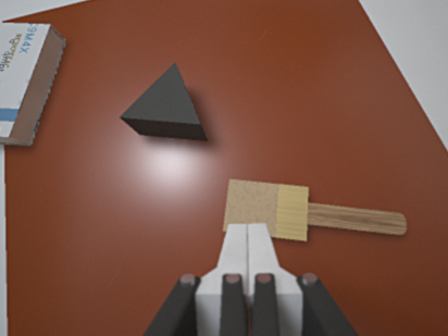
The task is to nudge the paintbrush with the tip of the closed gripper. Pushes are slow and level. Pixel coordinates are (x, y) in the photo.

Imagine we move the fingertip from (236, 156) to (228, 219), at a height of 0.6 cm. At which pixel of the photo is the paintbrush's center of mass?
(297, 212)

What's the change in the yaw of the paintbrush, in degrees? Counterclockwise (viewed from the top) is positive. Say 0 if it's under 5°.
28
